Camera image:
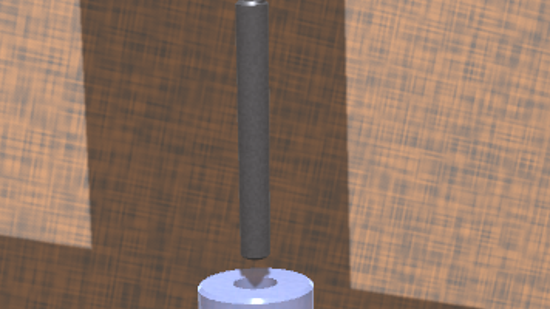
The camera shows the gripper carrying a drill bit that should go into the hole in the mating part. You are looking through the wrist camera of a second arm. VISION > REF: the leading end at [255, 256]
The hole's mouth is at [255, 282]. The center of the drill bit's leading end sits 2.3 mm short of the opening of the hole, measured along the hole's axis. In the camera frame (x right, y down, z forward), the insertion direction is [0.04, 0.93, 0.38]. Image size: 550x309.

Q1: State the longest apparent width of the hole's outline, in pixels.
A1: 44 px
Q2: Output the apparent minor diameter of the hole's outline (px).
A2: 13 px
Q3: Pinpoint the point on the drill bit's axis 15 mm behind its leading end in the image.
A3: [253, 117]
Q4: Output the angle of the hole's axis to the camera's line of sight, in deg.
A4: 74°
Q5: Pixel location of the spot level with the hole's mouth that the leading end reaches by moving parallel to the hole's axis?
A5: [255, 276]
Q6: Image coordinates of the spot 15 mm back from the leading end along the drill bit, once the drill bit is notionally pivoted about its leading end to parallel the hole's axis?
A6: [251, 116]
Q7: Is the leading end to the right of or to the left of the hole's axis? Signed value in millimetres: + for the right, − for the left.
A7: 0
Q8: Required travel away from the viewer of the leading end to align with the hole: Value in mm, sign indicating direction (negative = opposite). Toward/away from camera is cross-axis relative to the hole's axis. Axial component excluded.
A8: -2
